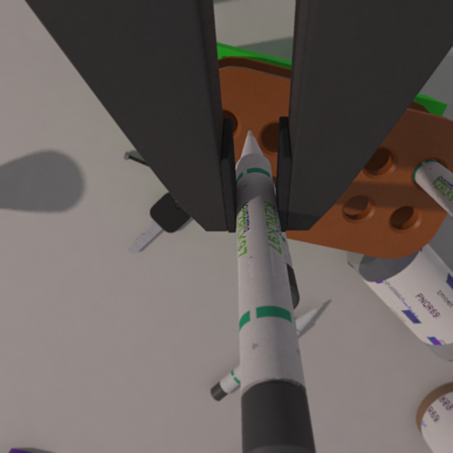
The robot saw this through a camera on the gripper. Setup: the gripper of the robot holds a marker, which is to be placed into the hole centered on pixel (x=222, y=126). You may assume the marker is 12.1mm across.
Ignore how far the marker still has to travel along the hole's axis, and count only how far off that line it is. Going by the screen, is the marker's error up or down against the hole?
The error is up on the screen.
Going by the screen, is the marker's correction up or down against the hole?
The correction is down on the screen.
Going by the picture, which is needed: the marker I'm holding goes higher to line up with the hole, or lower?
lower
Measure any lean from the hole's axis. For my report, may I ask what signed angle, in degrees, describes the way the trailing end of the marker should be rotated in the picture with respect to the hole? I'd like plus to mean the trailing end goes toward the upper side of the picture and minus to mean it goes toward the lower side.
+11°
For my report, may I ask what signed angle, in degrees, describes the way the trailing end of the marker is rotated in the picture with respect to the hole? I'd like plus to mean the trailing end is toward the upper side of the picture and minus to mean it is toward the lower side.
-11°
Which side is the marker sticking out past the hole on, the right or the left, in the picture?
right
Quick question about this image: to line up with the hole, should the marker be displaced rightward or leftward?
It should be displaced leftward.
